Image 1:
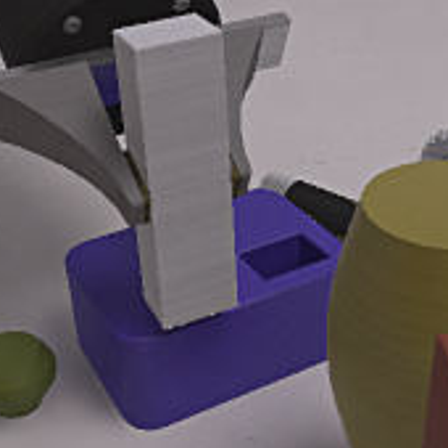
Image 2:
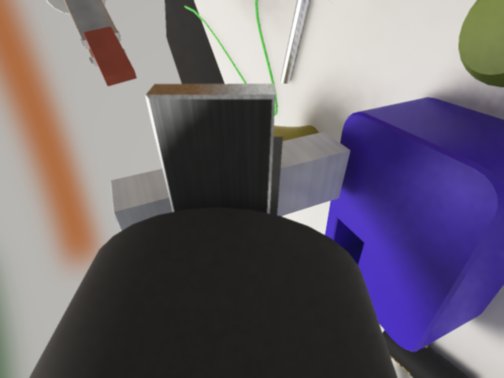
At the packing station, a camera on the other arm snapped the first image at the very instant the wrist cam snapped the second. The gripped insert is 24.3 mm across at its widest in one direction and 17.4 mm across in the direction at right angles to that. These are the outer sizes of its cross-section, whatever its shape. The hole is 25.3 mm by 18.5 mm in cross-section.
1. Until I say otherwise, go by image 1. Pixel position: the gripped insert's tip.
(190, 303)
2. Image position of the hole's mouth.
(283, 254)
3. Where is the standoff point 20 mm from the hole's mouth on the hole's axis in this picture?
(282, 204)
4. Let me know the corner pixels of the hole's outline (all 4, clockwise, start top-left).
(238, 253), (300, 231), (329, 256), (265, 279)
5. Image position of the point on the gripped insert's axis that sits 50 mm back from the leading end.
(178, 160)
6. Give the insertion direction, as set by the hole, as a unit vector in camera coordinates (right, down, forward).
[0.07, 0.87, 0.48]
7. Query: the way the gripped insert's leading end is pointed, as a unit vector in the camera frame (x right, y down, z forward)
[0.07, 0.87, 0.48]
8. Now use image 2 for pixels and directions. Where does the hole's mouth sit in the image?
(345, 248)
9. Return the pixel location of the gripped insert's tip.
(332, 165)
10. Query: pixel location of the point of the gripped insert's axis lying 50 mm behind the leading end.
(225, 194)
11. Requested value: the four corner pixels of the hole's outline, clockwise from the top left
(336, 218), (363, 242), (353, 279), (330, 253)
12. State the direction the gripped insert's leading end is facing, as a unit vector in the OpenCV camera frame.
[0.92, -0.25, 0.30]
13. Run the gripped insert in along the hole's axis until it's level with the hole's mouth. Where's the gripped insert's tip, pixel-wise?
(340, 162)
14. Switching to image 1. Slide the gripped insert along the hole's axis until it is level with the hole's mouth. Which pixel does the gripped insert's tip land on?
(191, 314)
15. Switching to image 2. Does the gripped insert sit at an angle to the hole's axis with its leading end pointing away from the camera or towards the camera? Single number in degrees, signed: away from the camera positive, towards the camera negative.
0
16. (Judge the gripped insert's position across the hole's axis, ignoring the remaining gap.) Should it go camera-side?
No.
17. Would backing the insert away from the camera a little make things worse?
No
